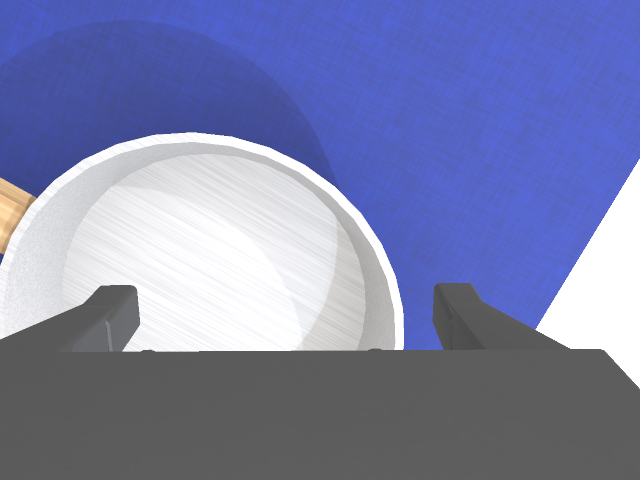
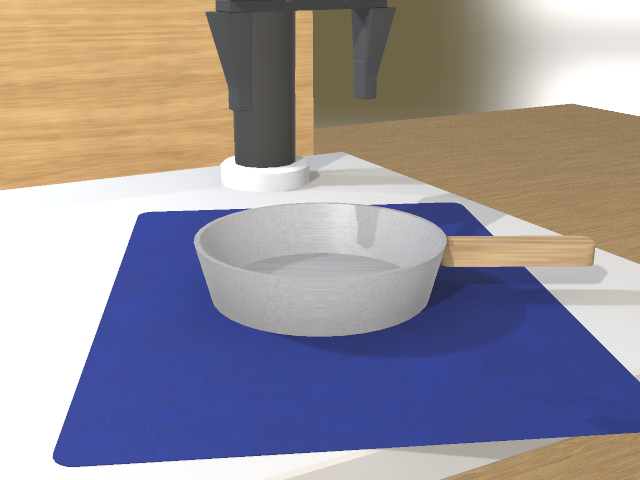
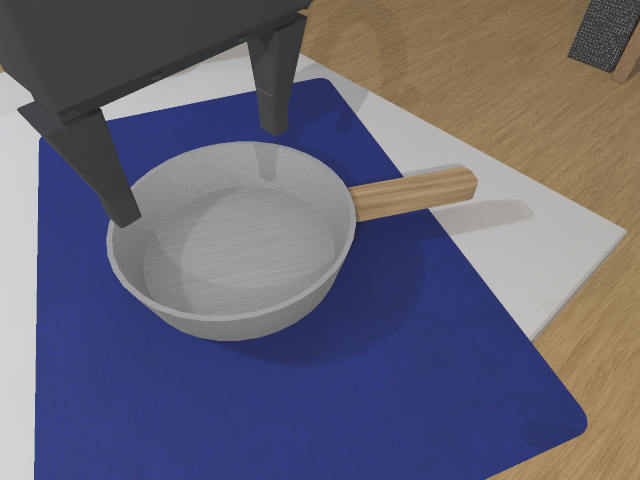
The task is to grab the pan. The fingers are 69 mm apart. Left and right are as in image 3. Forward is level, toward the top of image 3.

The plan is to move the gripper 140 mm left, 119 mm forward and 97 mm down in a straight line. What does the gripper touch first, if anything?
Nothing
